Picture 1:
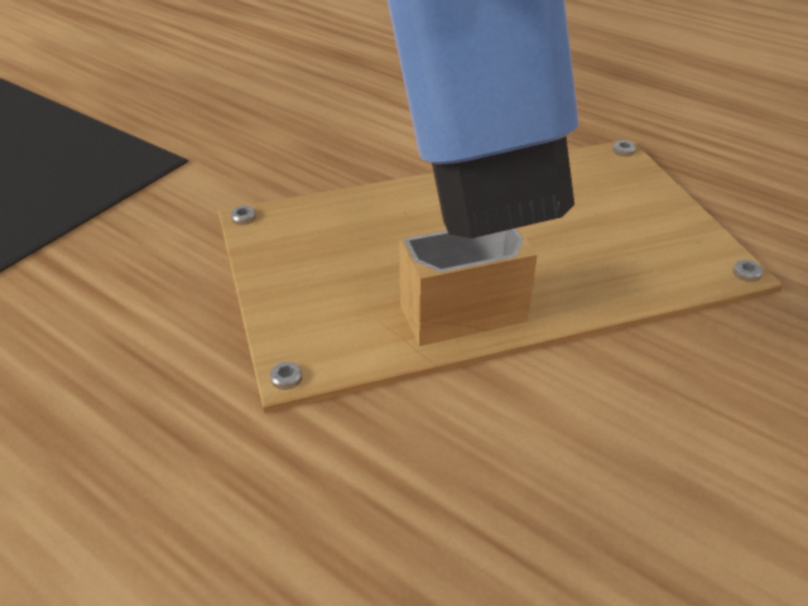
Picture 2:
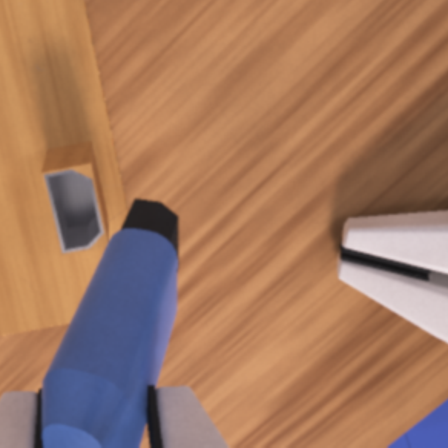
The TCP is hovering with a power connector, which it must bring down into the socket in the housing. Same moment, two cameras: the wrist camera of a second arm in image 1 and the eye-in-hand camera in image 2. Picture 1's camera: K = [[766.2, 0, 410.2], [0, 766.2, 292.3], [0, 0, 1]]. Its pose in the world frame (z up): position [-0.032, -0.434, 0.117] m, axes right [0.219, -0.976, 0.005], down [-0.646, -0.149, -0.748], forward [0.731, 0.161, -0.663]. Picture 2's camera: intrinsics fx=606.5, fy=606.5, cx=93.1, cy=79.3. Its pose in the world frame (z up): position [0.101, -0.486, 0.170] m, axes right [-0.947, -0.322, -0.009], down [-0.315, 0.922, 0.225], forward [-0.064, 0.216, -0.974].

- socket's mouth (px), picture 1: (467, 246)
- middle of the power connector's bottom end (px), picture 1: (510, 218)
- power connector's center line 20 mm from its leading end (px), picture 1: (490, 92)
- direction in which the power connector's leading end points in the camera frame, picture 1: [0.20, 0.89, 0.41]
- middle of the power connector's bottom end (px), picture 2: (157, 238)
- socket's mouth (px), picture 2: (75, 210)
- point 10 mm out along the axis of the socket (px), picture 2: (74, 228)
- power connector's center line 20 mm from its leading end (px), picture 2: (134, 301)
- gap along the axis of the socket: 20.2 mm
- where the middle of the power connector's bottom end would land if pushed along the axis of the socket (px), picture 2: (149, 201)
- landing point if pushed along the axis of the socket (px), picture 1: (500, 312)
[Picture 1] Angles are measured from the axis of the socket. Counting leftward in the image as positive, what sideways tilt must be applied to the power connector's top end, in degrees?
-14°
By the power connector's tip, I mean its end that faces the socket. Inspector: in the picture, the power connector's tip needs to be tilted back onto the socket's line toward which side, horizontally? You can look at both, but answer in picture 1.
Left
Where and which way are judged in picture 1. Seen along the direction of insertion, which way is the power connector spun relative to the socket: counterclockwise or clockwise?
It's spun clockwise.
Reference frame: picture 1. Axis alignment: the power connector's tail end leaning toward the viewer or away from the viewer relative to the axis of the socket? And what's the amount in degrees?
away, 15°
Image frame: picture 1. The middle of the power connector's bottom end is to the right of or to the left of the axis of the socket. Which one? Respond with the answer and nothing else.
right
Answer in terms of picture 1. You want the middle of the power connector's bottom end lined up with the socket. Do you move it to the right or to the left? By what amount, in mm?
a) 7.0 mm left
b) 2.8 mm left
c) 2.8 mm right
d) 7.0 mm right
a
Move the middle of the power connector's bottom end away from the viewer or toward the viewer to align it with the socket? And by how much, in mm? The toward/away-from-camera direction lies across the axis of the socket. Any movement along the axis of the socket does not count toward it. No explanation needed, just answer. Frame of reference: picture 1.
away, 18.0 mm
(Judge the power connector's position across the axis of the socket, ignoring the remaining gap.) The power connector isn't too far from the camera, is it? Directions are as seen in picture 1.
No, it isn't.
